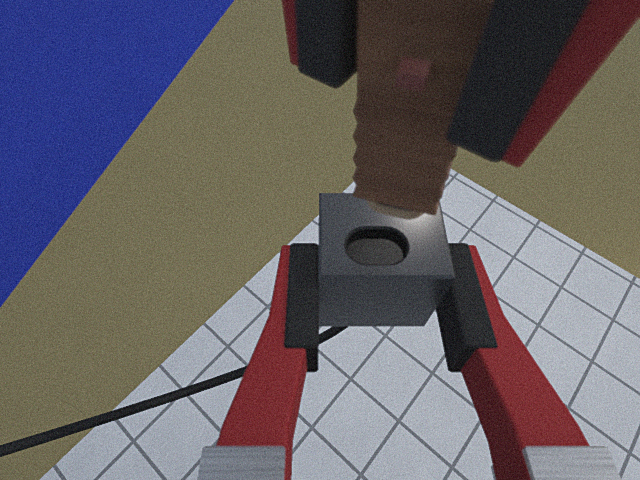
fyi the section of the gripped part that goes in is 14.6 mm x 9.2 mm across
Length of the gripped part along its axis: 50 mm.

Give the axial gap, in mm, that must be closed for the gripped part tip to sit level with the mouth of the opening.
19.7 mm
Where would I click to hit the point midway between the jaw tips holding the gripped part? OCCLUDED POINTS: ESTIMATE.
[415, 85]
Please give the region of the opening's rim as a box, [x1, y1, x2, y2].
[346, 227, 406, 263]
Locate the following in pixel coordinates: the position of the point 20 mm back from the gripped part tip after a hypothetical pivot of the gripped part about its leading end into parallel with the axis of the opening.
[413, 137]
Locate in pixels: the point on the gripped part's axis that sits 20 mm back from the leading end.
[406, 139]
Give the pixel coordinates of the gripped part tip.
[396, 201]
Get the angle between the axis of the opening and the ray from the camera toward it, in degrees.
32°
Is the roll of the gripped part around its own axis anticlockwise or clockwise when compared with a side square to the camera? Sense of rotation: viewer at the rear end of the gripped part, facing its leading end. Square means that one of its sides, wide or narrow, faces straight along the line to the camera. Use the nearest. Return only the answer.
Clockwise
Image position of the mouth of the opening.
[376, 245]
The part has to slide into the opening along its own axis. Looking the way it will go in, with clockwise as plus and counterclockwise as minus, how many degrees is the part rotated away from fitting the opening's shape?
+19°
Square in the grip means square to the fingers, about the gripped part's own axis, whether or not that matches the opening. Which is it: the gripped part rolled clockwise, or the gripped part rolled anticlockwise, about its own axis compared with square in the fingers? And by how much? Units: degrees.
Anticlockwise, 17°
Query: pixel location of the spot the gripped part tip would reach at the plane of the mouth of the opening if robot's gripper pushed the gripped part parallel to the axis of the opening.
[384, 244]
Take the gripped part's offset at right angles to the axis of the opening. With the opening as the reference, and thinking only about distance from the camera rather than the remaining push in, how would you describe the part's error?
Further from the camera than the target
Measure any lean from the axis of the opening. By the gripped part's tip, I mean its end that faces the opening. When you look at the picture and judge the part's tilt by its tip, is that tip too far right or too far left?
The tip is too far right.
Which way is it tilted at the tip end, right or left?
right
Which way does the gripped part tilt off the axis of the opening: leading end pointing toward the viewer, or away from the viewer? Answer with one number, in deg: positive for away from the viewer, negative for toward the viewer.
+3
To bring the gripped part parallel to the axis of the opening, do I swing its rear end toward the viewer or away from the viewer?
Away
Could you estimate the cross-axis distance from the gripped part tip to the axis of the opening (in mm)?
2.3 mm
